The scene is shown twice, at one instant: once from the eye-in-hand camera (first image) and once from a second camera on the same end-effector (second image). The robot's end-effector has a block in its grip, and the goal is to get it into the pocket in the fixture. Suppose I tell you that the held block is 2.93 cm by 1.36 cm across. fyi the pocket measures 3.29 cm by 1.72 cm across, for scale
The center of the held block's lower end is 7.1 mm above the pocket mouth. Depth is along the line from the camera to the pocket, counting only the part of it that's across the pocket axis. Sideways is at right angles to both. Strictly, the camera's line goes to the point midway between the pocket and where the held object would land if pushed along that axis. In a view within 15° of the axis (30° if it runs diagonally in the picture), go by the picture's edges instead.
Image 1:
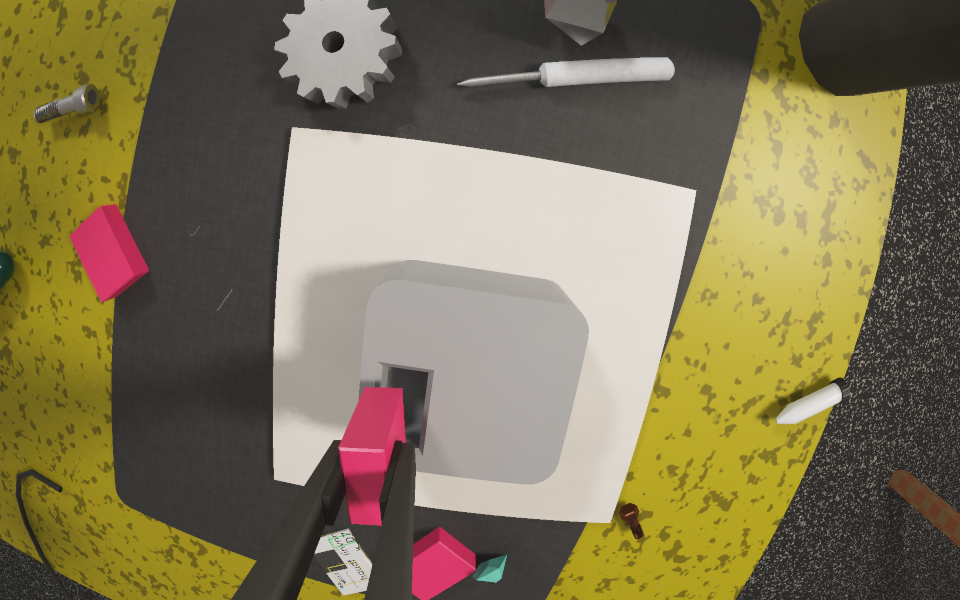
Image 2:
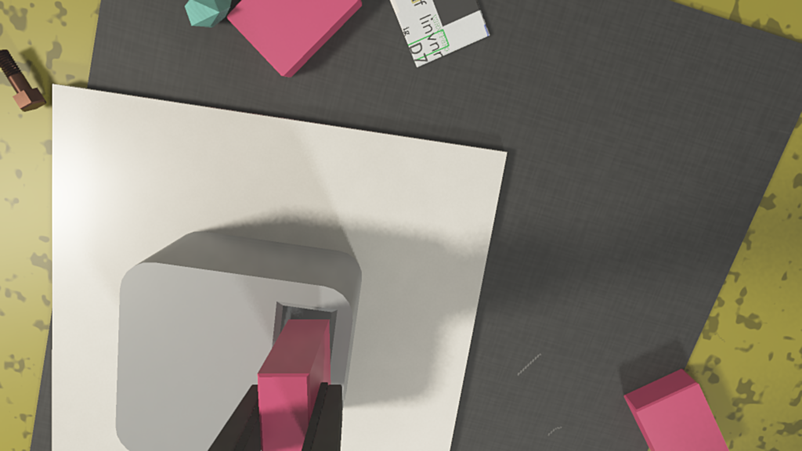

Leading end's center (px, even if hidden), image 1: [386, 422]
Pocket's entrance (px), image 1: [400, 410]
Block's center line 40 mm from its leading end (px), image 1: [366, 487]
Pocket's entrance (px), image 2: [301, 354]
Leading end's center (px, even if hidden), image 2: [310, 359]
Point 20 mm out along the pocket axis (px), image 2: [289, 383]
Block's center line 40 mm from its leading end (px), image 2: [286, 423]
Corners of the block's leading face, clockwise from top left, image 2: [291, 320], [327, 320], [329, 397], [294, 397]
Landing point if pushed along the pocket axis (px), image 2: [313, 350]
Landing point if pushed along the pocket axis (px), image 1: [389, 413]
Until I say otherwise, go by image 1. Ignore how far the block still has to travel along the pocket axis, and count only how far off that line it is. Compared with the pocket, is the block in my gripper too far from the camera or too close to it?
It's too far from the camera.
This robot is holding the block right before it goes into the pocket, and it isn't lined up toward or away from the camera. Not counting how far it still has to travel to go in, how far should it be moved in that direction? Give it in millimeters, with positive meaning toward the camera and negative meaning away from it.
+2.8 mm
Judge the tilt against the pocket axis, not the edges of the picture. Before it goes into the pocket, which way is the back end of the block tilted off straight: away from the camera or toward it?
The back end is tilted 2.7° away from the camera.
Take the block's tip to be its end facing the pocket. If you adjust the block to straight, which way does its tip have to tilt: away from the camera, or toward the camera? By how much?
Away from the camera, 2.7 degrees
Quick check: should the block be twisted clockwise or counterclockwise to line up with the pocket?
clockwise
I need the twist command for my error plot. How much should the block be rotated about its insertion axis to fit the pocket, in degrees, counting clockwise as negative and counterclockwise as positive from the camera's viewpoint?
-8.5°
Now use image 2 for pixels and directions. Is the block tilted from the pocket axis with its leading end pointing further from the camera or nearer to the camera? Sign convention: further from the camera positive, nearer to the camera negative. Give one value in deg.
2.7
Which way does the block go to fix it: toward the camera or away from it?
Away from the camera, 2.9 mm.
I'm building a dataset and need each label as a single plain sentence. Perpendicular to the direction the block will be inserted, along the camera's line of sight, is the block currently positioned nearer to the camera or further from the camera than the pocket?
It is positioned nearer to the camera.
